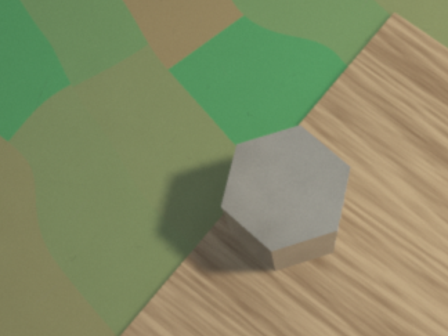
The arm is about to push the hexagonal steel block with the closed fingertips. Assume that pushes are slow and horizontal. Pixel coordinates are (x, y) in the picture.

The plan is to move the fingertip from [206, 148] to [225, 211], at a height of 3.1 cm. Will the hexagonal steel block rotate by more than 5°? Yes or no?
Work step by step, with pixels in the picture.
In the picture, it goes mostly down.
The center of mass is at [287, 201]. Projected to the push's height, it's at [286, 192].
The push's line passes left of the center of mass.
Pushing down, left of the center of mass, turns it counterclockwise.
Answer: Yes
